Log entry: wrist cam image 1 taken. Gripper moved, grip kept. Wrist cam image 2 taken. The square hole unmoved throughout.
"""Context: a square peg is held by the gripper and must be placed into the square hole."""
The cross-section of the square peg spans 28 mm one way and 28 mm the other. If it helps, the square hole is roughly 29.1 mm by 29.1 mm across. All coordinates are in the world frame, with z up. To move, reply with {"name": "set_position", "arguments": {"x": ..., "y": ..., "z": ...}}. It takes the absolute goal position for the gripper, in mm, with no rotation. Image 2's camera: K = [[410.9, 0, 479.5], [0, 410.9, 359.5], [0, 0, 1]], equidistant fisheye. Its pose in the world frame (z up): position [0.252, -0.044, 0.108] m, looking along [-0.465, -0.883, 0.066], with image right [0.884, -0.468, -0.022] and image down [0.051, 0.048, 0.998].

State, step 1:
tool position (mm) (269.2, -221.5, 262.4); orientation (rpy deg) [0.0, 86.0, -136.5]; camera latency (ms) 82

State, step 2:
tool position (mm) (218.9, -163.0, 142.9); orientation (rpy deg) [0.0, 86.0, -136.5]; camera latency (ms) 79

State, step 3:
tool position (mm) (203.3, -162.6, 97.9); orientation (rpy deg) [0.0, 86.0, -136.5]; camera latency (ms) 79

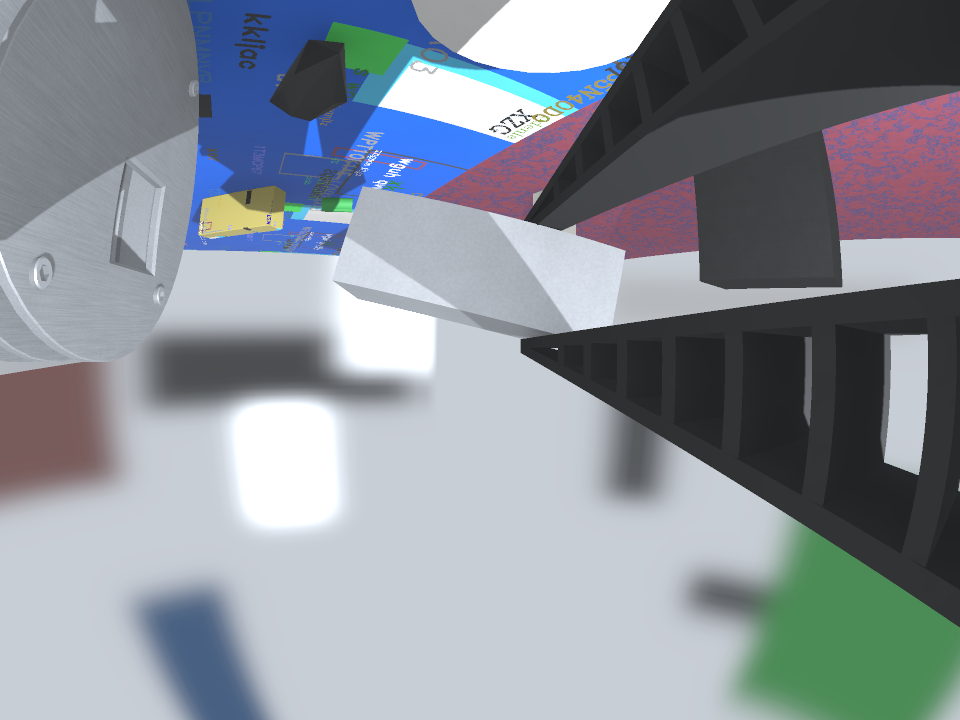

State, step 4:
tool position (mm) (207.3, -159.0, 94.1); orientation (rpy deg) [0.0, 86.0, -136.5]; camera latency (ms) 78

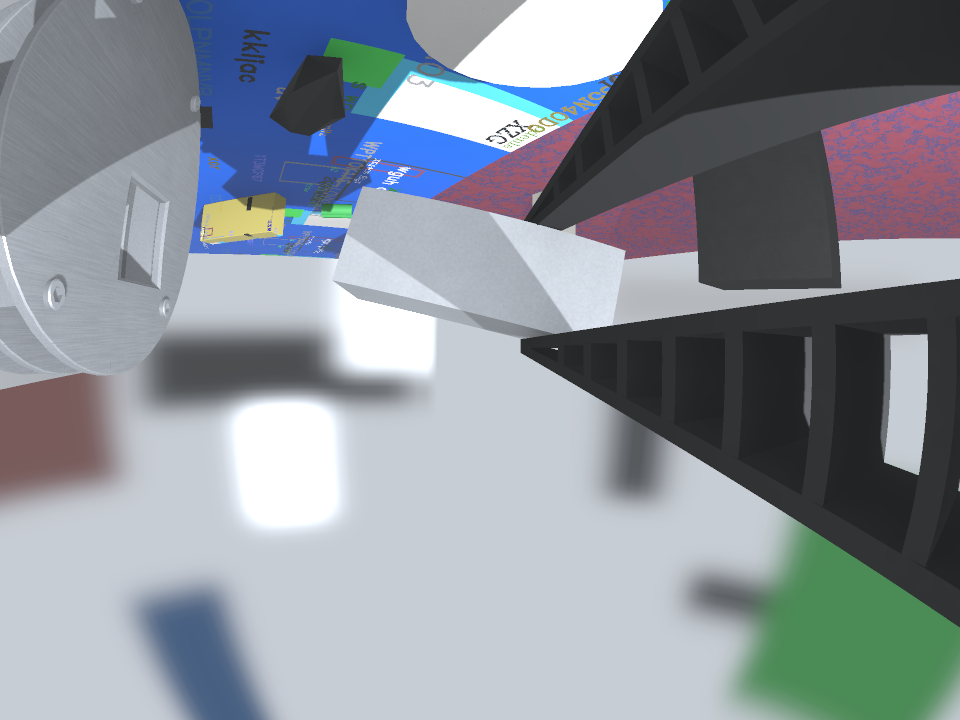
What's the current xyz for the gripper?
(207.3, -159.0, 94.1)
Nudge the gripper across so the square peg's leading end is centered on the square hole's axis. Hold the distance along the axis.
{"name": "set_position", "arguments": {"x": 208.9, "y": -157.5, "z": 90.1}}
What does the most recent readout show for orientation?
[0.0, 86.0, -136.5]
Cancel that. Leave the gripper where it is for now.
{"name": "set_position", "arguments": {"x": 207.3, "y": -159.0, "z": 94.1}}
